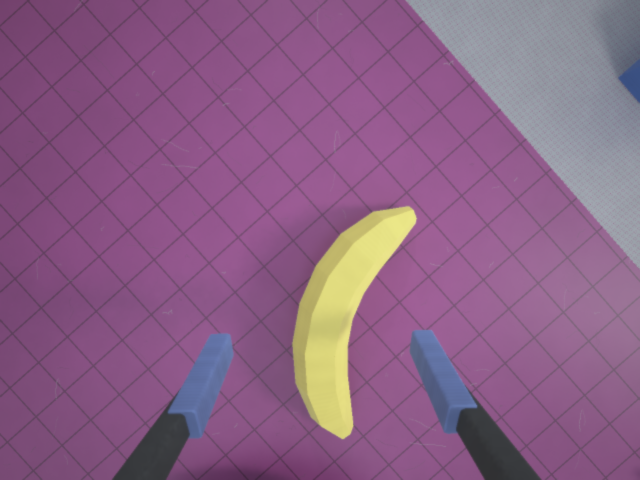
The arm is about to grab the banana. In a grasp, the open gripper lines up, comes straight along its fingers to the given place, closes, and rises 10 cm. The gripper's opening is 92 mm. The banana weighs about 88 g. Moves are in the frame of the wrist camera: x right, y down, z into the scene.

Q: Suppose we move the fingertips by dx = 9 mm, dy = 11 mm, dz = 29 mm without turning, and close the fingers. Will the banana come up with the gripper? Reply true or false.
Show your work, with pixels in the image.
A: Open fingertips: (262, 344) and (409, 341)
Their height above the table: 12 mm
Way in: clear.
The fingers overlap it by 20 mm from their tips.
Width at the pads: 34 mm
Once gripped, the pads press on it head-on.
Weight: about 88 g
Center of mass: (339, 314)
The pads can hold that.
Answer: true
